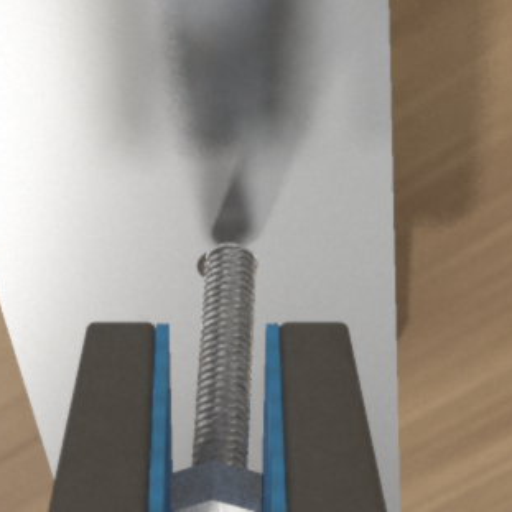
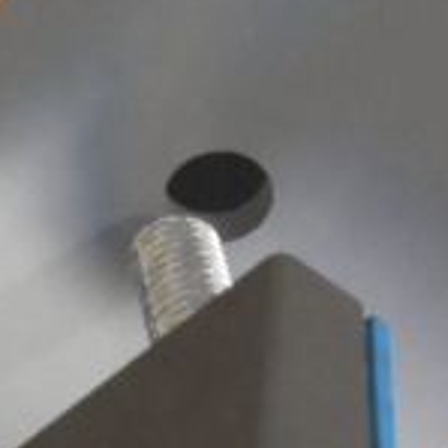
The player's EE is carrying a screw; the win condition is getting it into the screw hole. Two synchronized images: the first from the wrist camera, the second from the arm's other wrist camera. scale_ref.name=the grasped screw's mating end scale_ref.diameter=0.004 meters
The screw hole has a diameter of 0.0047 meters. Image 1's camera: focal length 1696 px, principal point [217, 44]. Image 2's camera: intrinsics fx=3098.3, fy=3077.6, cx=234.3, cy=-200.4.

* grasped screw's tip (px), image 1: [231, 256]
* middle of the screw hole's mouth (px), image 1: [227, 265]
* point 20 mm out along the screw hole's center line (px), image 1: [239, 497]
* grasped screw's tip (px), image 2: [174, 251]
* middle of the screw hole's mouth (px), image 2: [218, 197]
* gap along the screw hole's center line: 1.2 mm
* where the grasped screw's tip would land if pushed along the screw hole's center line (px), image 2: [172, 235]
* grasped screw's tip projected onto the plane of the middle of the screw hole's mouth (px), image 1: [230, 244]
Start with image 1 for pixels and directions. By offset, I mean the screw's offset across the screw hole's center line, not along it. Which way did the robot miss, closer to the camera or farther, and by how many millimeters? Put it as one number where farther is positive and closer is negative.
-2.6 mm
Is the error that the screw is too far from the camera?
No
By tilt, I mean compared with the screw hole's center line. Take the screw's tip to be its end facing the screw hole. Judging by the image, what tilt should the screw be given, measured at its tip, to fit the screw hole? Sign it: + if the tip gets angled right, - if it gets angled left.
-5°
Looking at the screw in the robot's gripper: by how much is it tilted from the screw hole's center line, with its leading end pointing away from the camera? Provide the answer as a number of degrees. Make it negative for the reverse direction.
-1
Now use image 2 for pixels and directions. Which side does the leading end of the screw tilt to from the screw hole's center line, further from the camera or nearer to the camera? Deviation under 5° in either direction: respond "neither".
neither
